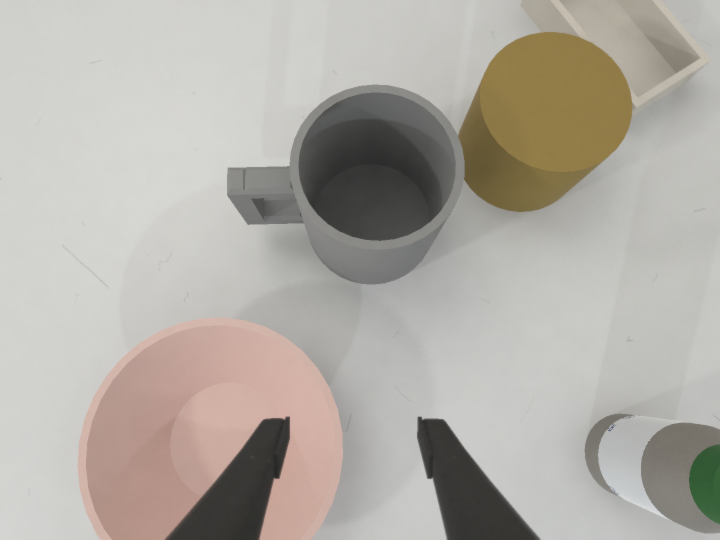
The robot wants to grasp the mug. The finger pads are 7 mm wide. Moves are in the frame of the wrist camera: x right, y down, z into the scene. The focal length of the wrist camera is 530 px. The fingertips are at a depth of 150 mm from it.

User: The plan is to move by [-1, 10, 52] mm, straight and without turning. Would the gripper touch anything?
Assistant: No.

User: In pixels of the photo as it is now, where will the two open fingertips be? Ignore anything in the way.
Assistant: [306, 413] and [400, 414]
